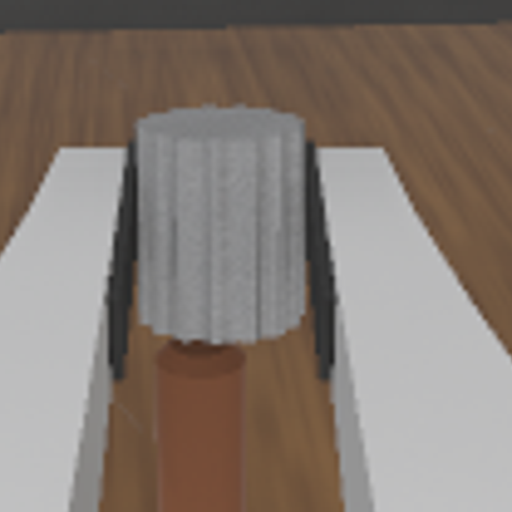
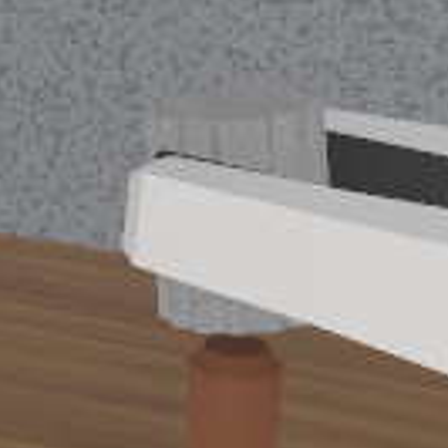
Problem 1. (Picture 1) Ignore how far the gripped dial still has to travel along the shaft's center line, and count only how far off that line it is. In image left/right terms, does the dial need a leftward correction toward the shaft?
Yes
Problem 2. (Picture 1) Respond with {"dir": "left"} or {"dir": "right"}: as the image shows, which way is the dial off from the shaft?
{"dir": "right"}
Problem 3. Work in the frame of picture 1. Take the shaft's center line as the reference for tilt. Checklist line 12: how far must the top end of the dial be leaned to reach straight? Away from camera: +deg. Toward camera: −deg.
-7°
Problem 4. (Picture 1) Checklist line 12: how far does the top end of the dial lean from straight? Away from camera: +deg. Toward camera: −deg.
7°
